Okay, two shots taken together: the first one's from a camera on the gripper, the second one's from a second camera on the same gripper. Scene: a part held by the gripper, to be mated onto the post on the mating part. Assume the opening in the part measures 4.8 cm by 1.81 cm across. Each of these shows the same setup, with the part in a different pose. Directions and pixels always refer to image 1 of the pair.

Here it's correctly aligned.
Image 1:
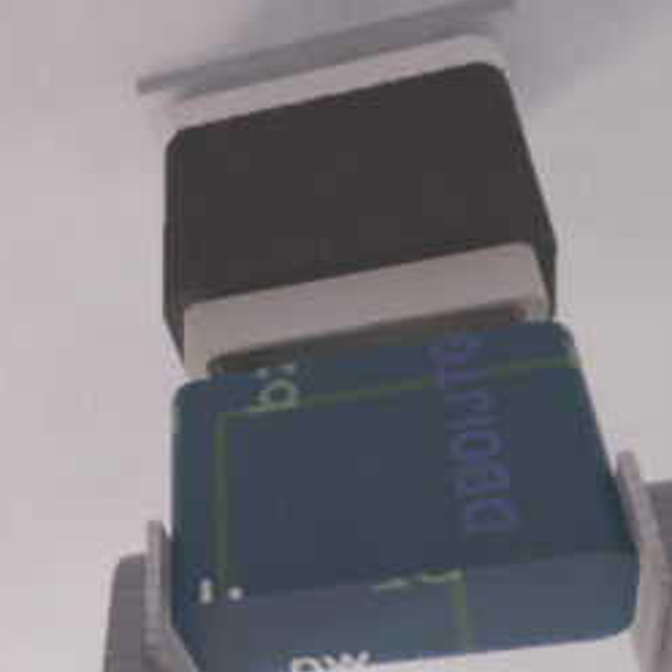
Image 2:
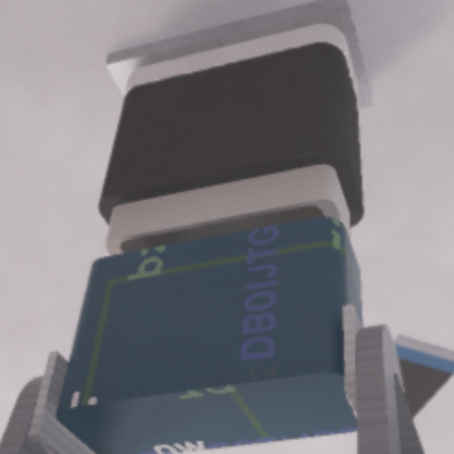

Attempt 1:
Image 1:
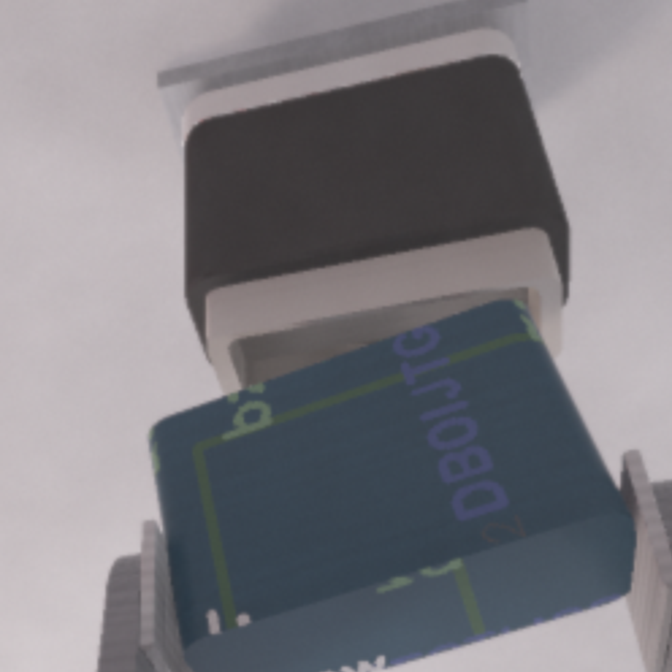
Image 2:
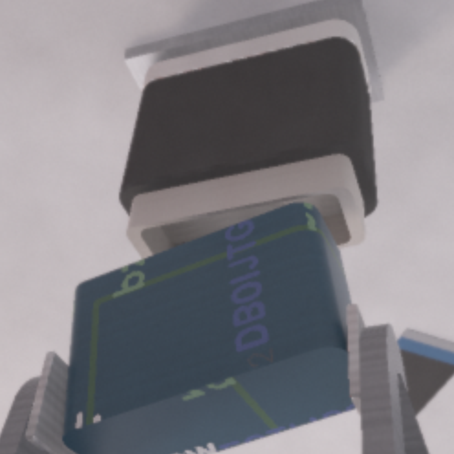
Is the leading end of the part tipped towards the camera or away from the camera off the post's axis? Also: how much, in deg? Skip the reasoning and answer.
0°
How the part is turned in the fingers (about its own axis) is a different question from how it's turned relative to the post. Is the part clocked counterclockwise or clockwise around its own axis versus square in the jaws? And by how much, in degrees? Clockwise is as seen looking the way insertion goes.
counterclockwise, 5°
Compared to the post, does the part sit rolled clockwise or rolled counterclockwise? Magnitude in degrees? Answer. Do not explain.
counterclockwise, 5°
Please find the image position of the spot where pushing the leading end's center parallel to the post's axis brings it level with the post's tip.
(336, 347)
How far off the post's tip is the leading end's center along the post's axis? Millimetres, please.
10.4 mm

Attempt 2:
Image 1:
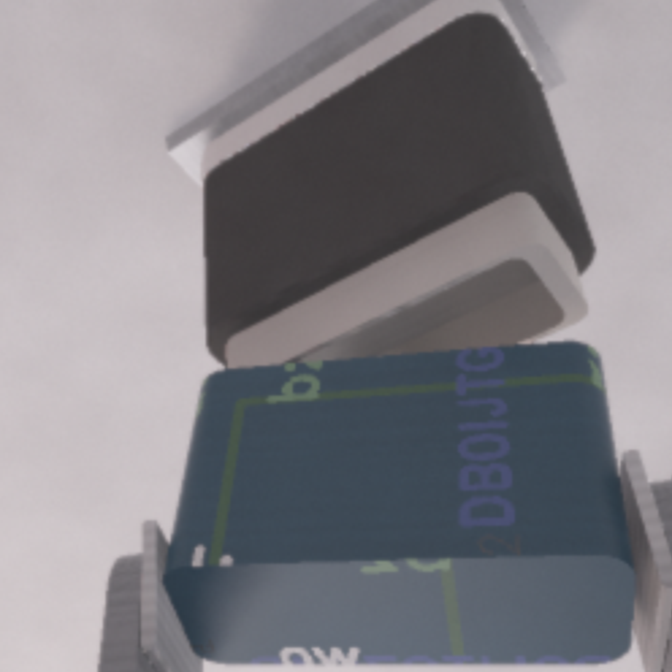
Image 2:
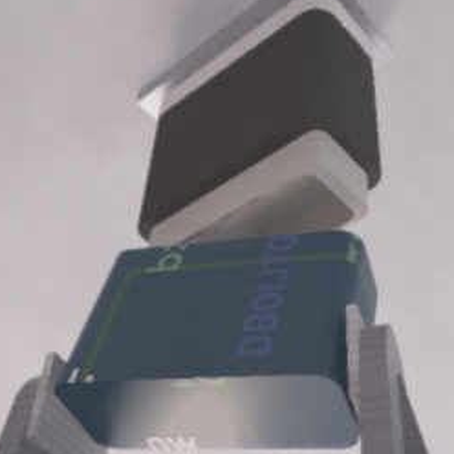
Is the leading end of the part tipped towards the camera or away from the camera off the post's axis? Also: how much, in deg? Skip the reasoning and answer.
away, 7°
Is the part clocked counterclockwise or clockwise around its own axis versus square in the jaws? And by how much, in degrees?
0°
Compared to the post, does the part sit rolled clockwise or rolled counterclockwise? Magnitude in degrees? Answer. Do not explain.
clockwise, 23°
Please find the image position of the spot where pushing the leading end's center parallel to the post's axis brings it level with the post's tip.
(389, 366)
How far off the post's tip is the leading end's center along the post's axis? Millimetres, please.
7.7 mm

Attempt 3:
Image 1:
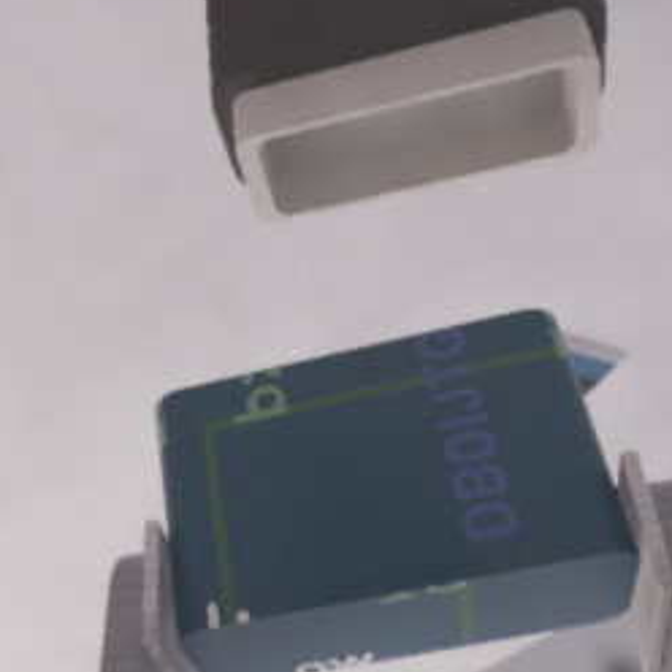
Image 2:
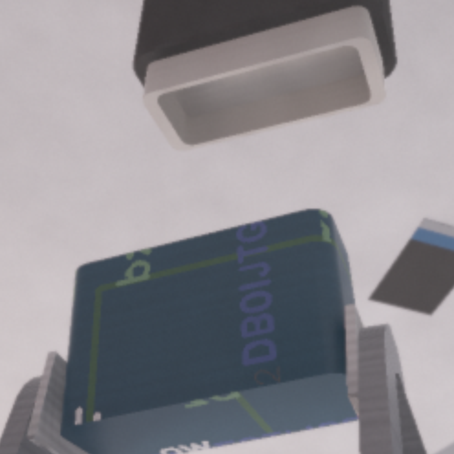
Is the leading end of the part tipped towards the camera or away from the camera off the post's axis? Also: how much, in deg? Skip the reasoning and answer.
towards, 2°
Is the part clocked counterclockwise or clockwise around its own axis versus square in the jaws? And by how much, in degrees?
0°
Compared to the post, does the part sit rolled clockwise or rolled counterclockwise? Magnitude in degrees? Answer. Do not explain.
clockwise, 2°
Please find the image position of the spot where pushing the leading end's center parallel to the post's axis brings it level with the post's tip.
(331, 216)
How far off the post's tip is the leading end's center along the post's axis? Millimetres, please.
31.3 mm
